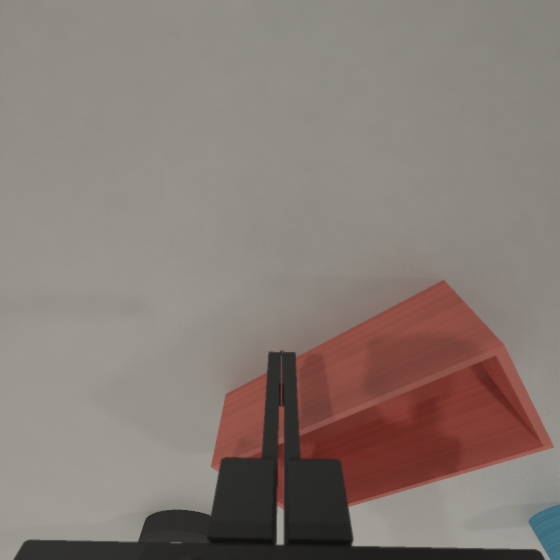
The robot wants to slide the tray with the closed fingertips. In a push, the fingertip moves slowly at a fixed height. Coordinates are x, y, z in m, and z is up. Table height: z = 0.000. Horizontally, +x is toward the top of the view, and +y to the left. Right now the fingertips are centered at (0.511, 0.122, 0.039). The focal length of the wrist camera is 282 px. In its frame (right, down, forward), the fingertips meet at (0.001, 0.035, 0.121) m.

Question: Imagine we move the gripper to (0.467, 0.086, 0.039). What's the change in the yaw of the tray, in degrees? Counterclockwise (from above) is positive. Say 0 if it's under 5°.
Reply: 0
